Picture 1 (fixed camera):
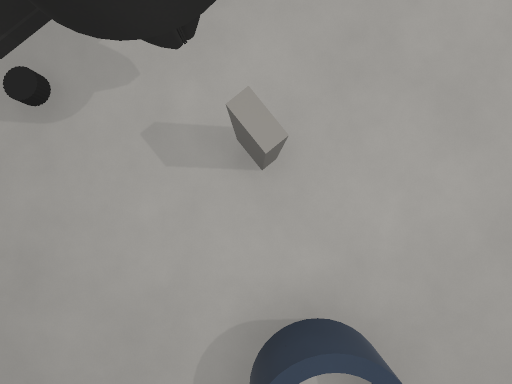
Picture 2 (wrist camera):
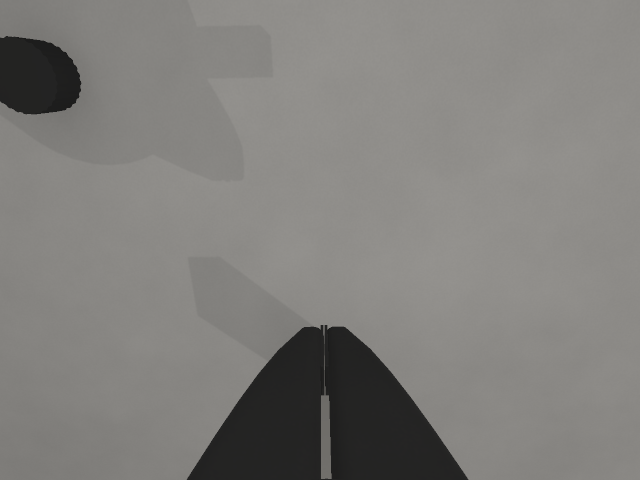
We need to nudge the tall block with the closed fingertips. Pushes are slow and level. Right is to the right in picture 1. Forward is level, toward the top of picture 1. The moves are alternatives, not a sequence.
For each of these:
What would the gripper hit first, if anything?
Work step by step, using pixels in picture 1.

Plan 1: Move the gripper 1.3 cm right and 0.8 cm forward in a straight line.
Path of the gripper's tip: (180, 36) to (204, 20)
Height above the table: 6.0 cm to 6.0 cm
Nothing is in the way.
Answer: Nothing

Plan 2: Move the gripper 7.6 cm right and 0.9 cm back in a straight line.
Path of the gripper's tip: (180, 36) to (326, 53)
Height above the table: 6.0 cm to 6.0 cm
Nothing is in the way.
Answer: Nothing
